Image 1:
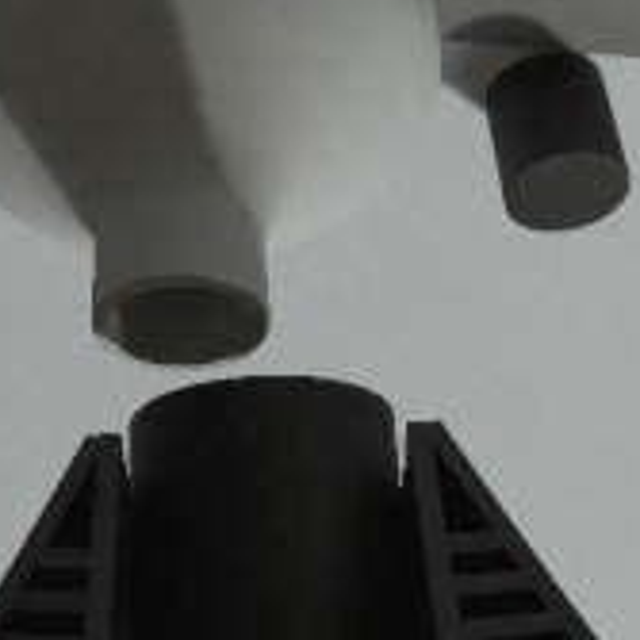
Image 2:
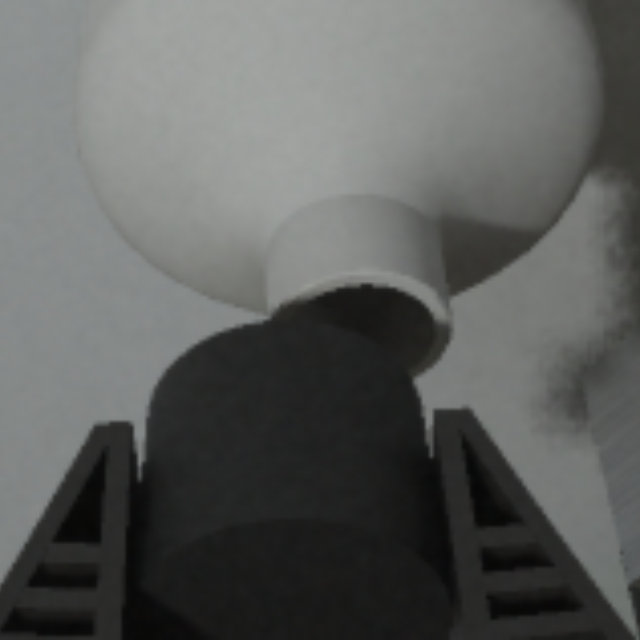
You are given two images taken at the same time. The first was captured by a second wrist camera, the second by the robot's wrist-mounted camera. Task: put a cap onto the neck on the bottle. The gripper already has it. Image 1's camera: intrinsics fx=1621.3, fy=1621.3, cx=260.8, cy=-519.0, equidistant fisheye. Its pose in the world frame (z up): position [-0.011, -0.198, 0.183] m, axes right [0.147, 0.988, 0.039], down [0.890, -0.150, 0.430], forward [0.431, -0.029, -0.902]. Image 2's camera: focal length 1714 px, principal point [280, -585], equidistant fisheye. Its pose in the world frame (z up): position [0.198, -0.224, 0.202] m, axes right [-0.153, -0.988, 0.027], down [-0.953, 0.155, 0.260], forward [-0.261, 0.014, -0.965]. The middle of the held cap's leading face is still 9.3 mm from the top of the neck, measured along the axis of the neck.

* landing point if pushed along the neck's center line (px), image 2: [281, 338]
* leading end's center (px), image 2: [285, 424]
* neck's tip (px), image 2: [360, 336]

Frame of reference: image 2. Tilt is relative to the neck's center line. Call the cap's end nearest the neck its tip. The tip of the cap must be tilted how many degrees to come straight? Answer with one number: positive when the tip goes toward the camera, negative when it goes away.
+10°

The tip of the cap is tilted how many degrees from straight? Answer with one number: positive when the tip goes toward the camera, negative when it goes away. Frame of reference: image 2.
-10°
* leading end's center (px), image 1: [261, 421]
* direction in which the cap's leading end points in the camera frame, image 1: [-0.05, -0.59, 0.81]
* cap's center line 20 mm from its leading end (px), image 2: [290, 606]
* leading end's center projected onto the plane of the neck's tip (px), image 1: [256, 327]
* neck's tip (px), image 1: [180, 328]
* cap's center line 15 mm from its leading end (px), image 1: [271, 602]

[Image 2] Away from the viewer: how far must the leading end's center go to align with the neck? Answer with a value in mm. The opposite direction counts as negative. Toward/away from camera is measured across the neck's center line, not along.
0.4

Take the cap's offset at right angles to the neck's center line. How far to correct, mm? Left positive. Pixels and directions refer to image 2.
-6.1 mm
